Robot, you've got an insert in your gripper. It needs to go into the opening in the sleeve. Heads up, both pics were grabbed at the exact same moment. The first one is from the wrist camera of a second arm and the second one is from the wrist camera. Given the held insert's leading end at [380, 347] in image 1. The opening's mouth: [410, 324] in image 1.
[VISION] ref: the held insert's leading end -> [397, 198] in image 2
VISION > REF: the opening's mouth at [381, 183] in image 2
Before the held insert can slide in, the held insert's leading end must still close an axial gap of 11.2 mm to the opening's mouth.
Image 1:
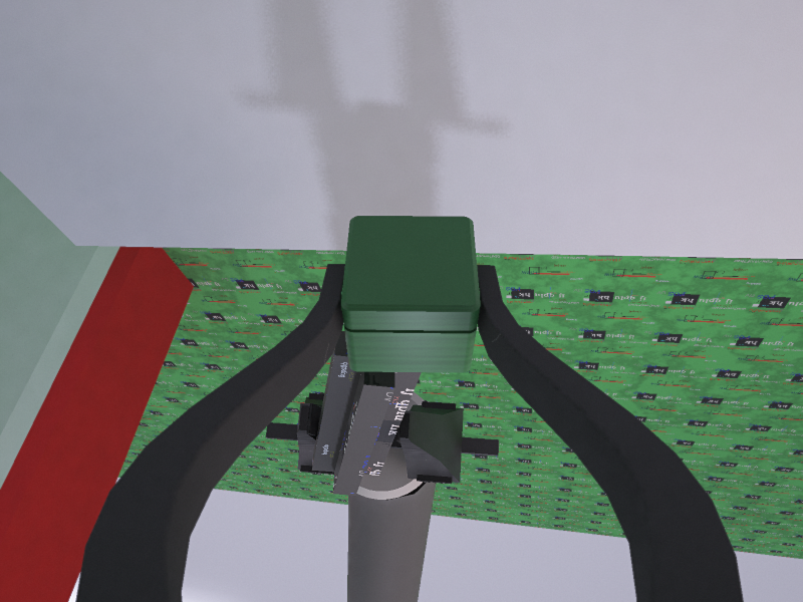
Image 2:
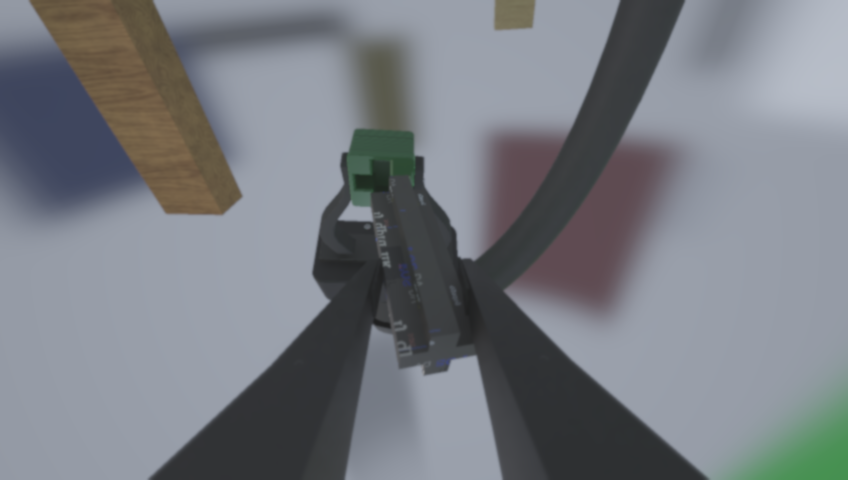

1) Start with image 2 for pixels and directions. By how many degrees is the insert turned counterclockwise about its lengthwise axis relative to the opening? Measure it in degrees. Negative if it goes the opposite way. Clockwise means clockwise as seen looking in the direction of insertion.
-1
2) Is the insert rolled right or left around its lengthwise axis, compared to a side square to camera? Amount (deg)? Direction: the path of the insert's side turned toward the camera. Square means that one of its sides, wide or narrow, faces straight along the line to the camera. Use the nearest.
14 deg right
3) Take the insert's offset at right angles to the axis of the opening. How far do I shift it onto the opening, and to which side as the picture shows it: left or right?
8 mm to the left
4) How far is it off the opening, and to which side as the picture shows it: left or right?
8 mm to the right
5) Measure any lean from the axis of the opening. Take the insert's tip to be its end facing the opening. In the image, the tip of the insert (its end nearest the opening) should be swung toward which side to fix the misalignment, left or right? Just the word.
right
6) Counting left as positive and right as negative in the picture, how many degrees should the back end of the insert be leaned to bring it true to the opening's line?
11°
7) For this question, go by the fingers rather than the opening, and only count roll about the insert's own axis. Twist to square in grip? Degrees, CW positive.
-5°
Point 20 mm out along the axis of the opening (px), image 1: [410, 366]
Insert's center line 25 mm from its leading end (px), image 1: [366, 392]
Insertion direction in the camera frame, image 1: [-0.01, -0.64, -0.77]
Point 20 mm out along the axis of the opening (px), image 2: [378, 211]
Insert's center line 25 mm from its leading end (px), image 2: [408, 236]
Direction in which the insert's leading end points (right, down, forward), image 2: [-0.22, -0.70, 0.68]
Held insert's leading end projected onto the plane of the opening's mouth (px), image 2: [398, 183]
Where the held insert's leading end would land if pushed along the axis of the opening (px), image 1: [379, 322]
